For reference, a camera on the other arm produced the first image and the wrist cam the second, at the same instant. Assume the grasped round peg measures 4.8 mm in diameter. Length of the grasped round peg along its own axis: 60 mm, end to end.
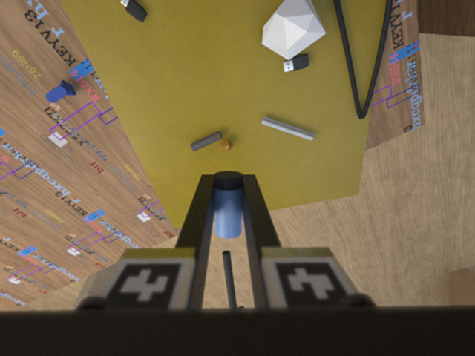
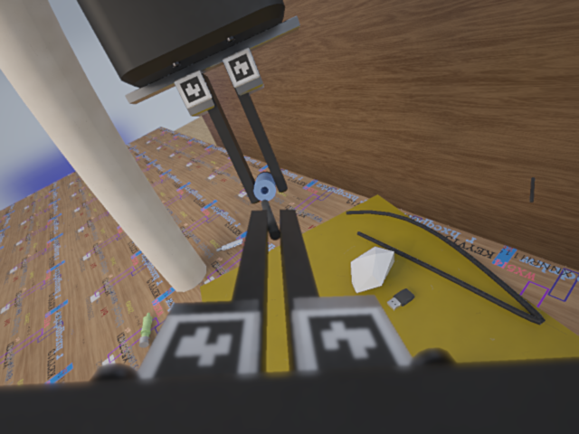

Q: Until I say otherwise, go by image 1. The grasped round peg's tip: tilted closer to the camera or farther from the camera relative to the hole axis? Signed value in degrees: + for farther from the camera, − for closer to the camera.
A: +1
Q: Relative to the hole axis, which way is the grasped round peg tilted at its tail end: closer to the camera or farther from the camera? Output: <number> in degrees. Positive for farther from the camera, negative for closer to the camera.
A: -1
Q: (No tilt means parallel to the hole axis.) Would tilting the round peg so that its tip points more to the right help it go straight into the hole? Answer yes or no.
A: yes
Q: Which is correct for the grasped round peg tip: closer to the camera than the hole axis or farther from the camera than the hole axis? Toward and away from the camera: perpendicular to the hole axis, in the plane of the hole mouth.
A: Farther
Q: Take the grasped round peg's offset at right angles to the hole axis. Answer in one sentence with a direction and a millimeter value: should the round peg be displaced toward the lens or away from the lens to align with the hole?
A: It should be displaced 3.7 mm toward the lens.
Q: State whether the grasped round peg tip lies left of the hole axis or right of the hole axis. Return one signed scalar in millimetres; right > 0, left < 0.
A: -1.3
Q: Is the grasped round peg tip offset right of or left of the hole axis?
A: Left
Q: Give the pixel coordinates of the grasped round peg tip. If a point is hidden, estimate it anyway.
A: (226, 252)
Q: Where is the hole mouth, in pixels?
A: (228, 231)
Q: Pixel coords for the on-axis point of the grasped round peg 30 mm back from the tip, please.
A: (231, 294)
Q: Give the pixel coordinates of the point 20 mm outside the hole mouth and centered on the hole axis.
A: (228, 262)
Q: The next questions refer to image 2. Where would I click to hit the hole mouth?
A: (264, 190)
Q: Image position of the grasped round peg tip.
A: (264, 203)
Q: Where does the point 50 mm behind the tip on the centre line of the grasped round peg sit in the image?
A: (273, 228)
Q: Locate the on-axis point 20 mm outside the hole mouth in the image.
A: (264, 198)
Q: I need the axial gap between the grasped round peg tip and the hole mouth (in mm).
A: 15.7 mm
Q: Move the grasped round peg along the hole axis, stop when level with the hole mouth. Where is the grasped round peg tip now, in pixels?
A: (265, 196)
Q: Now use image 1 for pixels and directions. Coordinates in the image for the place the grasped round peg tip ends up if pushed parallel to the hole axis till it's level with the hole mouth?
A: (226, 227)
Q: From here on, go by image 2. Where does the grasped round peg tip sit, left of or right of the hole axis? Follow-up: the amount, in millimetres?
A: Right, 0.2 mm
